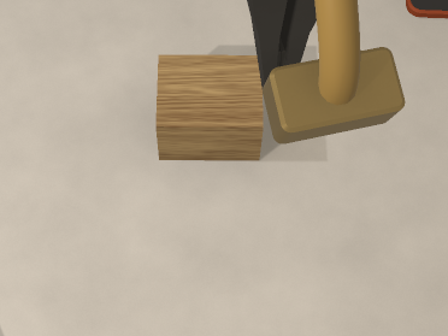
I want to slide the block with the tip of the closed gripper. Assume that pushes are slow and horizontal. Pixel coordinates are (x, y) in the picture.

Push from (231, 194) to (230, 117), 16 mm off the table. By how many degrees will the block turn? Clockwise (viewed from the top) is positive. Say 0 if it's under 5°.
-29
